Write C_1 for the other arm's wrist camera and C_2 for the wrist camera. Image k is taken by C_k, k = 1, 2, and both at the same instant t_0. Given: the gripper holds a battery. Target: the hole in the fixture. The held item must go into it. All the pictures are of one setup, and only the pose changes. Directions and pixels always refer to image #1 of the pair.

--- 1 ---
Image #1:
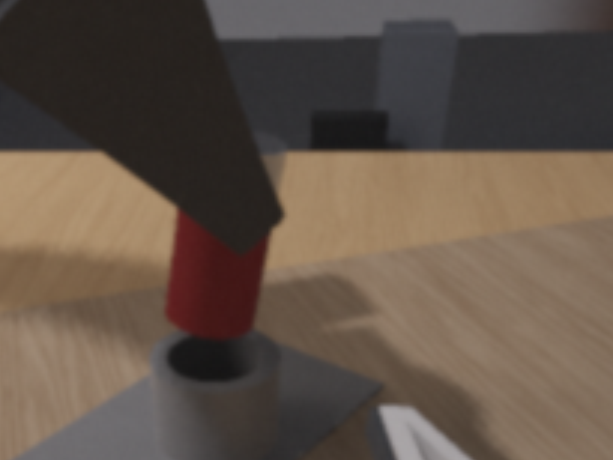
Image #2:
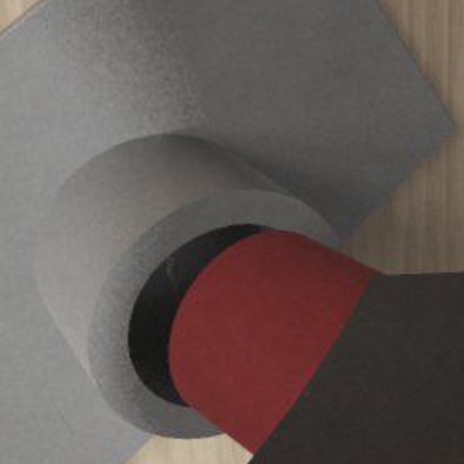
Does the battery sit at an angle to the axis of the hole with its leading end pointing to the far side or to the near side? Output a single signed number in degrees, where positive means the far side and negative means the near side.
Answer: -3

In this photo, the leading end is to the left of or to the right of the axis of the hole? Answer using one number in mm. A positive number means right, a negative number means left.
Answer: -1.3

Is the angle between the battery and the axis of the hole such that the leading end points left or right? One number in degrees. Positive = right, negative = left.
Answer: -10

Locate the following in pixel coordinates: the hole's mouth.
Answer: (214, 355)

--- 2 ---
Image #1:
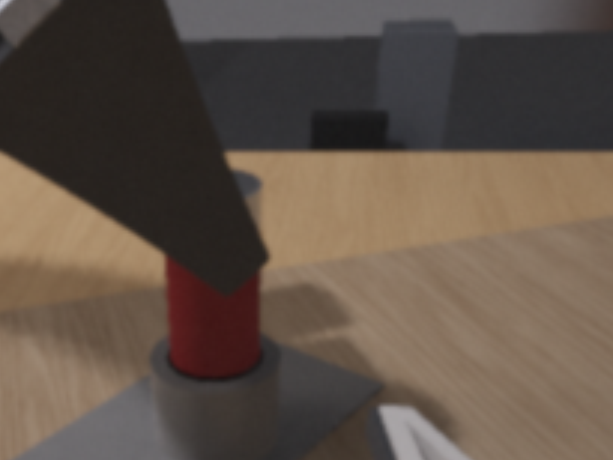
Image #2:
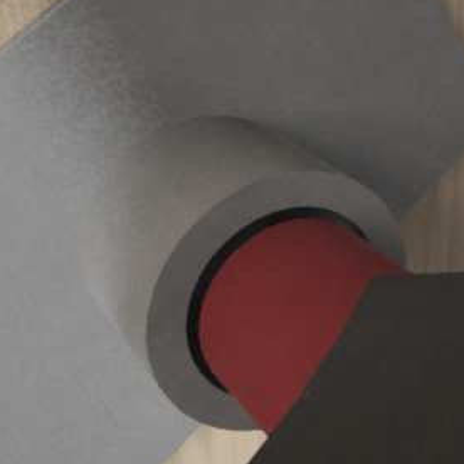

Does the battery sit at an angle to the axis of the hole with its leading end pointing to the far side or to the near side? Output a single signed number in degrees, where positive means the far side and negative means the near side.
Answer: 0

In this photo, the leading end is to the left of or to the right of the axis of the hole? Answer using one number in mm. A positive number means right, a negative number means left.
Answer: 0.0

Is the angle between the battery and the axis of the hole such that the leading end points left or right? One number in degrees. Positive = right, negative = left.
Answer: 0

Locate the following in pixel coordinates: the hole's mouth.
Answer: (214, 355)

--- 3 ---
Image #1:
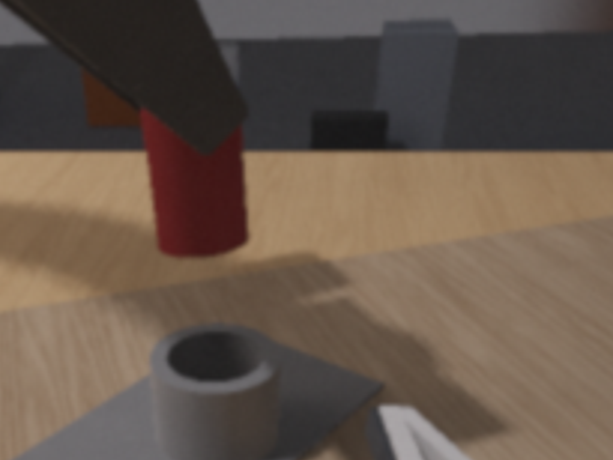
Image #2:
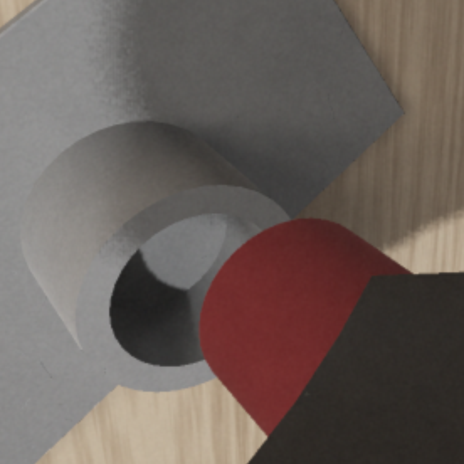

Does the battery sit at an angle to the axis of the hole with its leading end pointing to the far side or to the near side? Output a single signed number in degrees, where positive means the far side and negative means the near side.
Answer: -6

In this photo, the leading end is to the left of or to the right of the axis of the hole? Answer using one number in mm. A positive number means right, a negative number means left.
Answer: -2.4

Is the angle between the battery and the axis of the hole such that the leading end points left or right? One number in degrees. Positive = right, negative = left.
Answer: 3

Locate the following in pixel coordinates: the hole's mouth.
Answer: (214, 355)
